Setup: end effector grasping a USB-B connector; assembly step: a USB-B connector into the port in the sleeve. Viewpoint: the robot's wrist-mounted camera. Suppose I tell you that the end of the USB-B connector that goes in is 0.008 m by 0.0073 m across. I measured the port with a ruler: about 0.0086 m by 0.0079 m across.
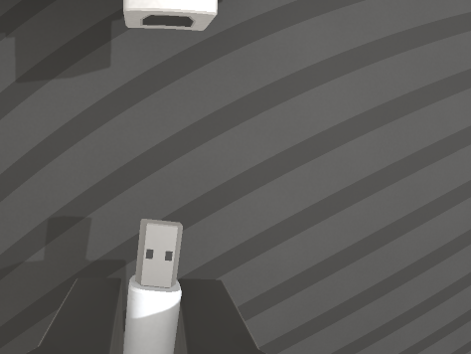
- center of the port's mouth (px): (167, 20)
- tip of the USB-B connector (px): (161, 222)
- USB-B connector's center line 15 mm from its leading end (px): (153, 296)
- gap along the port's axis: 38.2 mm
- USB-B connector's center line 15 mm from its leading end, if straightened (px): (159, 292)
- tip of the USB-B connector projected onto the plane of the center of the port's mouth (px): (167, 20)
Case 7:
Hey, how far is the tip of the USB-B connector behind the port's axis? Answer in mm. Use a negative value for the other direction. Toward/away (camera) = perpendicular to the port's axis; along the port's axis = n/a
0.1
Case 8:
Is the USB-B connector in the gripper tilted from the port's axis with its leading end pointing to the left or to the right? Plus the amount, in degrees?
5° right
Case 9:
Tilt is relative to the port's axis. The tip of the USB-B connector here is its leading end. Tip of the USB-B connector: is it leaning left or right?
Right.
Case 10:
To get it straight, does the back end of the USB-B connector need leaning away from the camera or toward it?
Away from the camera
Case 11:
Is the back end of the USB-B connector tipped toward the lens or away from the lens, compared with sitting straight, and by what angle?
Toward the lens, 9°
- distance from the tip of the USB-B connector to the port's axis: 0.1 mm
